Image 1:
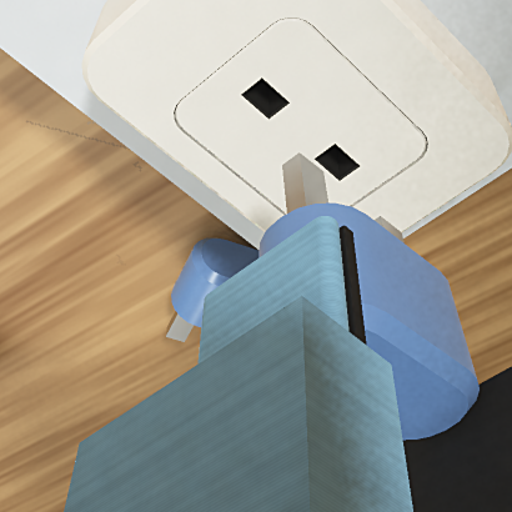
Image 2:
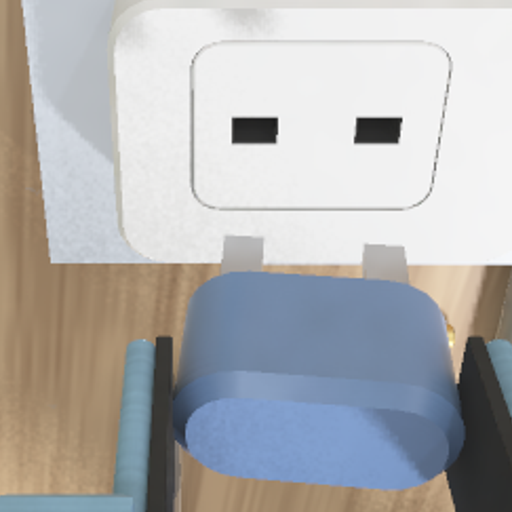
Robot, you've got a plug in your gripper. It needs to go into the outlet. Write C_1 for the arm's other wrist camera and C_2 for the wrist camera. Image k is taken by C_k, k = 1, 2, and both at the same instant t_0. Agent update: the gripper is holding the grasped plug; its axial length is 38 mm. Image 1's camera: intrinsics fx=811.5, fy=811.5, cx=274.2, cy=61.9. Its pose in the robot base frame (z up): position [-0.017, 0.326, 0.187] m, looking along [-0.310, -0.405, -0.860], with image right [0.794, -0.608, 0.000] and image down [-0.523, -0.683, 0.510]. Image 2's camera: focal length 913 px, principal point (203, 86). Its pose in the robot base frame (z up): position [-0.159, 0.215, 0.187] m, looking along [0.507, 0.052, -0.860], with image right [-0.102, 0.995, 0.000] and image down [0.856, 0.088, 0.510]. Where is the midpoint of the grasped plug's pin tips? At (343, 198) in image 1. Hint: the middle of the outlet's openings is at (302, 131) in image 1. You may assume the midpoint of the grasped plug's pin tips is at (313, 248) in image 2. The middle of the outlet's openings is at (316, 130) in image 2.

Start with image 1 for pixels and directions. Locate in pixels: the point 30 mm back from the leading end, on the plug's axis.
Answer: (370, 341)

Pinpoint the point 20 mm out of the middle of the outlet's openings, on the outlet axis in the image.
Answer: (305, 194)

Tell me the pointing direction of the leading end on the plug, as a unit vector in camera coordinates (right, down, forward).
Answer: [-0.06, -0.57, 0.82]

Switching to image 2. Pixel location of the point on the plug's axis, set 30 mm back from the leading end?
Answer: (314, 396)

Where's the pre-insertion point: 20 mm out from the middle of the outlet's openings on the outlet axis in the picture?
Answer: (329, 199)

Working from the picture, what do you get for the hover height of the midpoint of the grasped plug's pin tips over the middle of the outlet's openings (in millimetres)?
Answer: 24.0 mm

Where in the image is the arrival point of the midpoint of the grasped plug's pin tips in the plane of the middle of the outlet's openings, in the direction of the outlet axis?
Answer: (299, 161)

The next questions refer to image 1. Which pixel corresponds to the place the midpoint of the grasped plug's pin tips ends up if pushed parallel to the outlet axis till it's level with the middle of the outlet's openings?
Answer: (335, 121)

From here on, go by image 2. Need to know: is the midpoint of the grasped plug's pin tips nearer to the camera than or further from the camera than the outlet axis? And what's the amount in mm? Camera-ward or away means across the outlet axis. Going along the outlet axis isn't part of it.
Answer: further, 6.0 mm

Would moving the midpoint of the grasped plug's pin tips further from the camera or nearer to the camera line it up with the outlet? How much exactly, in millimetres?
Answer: nearer, 6.0 mm

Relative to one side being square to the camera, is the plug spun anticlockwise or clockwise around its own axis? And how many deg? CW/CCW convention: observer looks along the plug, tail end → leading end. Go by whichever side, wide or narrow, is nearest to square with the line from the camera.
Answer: clockwise, 4 degrees

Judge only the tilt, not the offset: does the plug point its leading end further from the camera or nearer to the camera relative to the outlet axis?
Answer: further

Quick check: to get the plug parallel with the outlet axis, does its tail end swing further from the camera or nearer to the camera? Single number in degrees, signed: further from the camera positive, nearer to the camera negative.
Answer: 2

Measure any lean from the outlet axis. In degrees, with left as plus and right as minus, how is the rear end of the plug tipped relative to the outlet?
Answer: +5°

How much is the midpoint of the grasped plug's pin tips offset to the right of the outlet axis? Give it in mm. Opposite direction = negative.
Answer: -4.0

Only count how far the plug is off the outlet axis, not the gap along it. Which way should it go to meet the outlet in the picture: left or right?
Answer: Right
